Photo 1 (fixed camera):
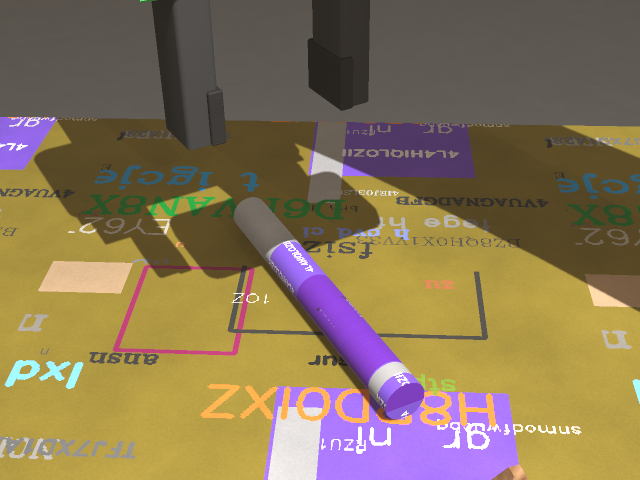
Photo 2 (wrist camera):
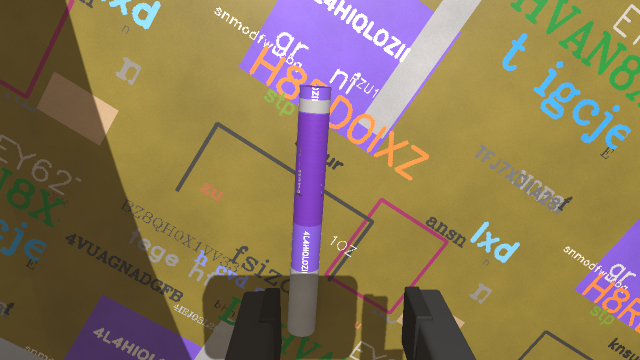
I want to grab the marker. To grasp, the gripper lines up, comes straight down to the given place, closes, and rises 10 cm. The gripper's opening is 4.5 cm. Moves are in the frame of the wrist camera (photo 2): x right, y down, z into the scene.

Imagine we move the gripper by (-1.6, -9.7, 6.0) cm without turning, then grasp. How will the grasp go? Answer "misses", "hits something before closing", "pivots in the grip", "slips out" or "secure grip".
secure grip

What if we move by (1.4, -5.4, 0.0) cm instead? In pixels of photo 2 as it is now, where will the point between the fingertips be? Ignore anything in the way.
(380, 169)

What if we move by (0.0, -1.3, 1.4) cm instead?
(340, 271)
